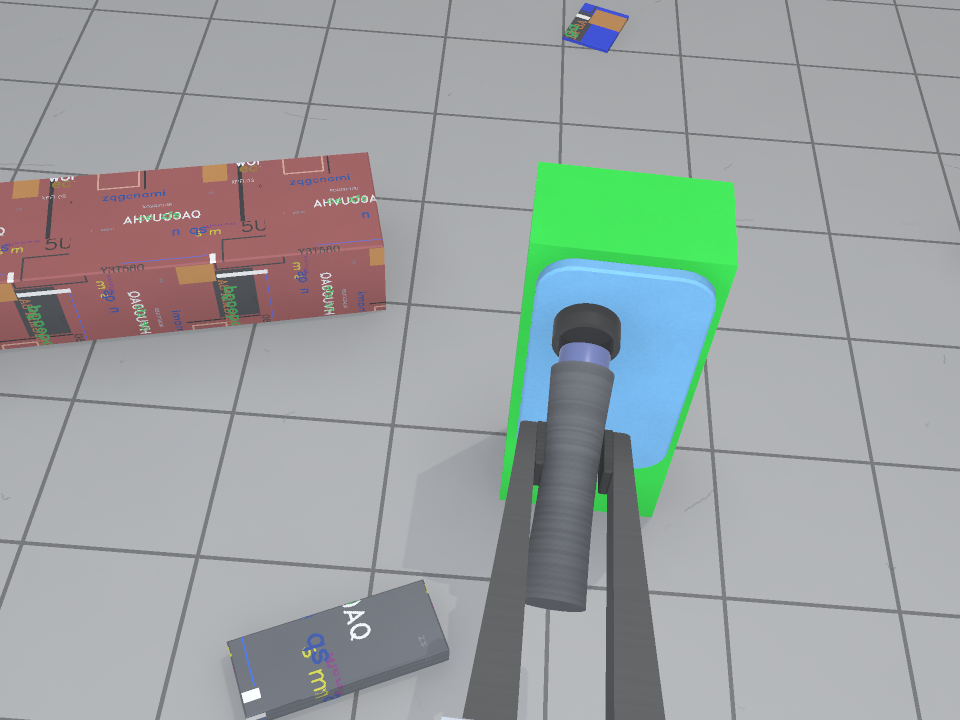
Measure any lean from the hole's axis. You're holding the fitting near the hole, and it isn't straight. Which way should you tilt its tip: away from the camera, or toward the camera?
away
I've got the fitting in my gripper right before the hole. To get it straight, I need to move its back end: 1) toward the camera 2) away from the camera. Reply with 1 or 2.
1
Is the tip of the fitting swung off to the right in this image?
Yes.
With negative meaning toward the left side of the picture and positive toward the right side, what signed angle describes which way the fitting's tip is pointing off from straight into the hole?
+3.9°
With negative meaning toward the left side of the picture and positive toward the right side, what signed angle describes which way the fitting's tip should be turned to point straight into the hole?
-3.9°
